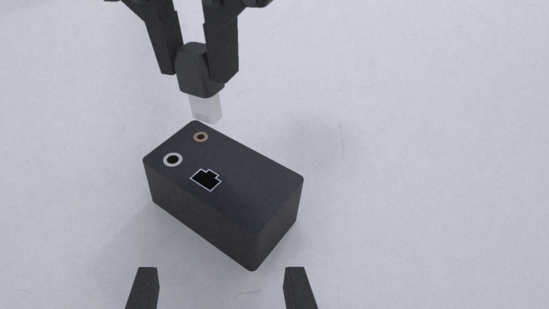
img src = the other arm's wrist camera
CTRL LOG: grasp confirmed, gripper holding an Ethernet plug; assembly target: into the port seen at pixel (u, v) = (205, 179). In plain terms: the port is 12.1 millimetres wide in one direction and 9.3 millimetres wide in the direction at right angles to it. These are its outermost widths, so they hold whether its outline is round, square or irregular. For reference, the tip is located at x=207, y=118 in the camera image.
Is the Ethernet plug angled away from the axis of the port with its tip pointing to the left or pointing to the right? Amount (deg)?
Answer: Right, 5 degrees
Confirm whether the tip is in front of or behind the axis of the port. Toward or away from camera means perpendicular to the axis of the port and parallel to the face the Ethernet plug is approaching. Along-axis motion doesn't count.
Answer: Behind
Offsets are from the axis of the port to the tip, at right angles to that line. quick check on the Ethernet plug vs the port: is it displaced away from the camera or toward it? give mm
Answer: away from the camera, 10.8 mm
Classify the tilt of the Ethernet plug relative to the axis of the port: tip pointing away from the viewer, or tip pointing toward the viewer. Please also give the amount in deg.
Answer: Toward, 7 degrees
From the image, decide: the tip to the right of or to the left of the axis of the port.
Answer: Right
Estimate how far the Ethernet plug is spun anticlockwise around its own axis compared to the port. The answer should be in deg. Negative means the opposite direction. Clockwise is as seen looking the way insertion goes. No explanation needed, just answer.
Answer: +2
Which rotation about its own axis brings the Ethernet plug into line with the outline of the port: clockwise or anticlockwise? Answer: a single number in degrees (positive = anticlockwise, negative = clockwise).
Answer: -2
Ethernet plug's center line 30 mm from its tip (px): x=196, y=54
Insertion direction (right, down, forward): [0.04, 0.71, 0.70]
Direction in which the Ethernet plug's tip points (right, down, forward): [0.14, 0.78, 0.62]
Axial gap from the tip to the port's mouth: 28.6 mm
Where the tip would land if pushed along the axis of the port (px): x=210, y=162
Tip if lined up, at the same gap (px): x=201, y=135
